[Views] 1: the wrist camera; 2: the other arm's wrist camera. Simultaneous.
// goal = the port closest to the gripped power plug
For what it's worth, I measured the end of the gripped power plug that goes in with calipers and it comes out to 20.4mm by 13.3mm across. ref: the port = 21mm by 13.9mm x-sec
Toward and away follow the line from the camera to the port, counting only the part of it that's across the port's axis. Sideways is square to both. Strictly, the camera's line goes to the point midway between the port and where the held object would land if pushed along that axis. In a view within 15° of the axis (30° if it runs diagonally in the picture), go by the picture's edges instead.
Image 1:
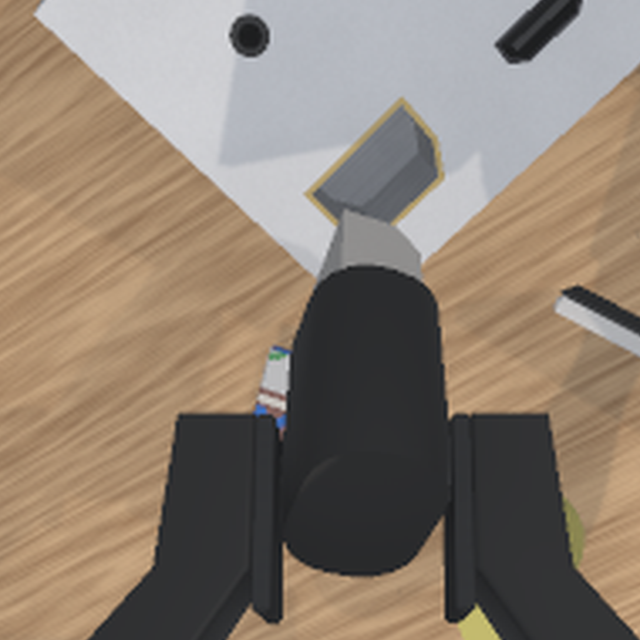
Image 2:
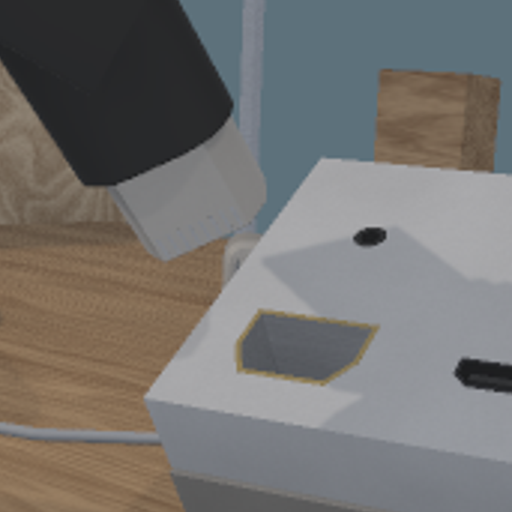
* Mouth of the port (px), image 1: (382, 179)
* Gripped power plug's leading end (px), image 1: (363, 276)
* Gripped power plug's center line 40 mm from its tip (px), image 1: (363, 462)
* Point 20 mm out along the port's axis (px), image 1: (408, 220)
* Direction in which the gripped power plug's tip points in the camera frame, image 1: [-0.01, -0.73, 0.68]
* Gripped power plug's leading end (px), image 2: (207, 224)
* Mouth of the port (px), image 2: (299, 347)
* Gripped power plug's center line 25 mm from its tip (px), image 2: (121, 80)
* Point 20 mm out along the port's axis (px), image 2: (273, 249)
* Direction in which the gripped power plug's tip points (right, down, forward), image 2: [0.37, 0.71, 0.60]
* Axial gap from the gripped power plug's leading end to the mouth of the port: 23 mm
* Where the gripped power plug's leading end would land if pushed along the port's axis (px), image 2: (243, 339)
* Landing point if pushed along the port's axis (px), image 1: (338, 222)
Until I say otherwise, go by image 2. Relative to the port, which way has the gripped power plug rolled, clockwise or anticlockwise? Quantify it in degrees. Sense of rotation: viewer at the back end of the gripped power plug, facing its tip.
Anticlockwise, 29°
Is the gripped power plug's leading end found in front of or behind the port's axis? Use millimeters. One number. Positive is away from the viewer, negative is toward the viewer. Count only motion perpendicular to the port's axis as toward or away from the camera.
6
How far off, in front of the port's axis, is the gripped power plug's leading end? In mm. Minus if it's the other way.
-6
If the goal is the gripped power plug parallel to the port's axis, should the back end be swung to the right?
Yes
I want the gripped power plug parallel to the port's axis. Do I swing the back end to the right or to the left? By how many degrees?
Right, 13°
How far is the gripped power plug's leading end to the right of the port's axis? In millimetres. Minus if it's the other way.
-9
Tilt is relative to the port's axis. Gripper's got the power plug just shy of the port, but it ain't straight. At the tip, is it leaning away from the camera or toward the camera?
Toward
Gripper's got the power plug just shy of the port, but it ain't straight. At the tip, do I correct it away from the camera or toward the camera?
Away
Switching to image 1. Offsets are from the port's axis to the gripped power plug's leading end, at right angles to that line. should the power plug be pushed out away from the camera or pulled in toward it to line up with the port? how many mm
pulled in toward the camera, 3 mm
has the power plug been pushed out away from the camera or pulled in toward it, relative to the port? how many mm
pushed out away from the camera, 3 mm
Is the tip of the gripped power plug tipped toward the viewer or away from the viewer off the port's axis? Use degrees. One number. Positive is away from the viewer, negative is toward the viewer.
-5
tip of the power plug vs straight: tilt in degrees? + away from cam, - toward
-5°
